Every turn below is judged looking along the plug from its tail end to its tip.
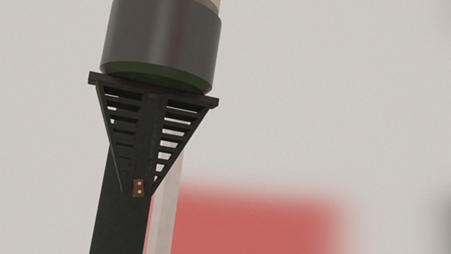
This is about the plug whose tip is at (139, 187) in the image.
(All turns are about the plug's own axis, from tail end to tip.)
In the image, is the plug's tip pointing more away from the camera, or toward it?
toward
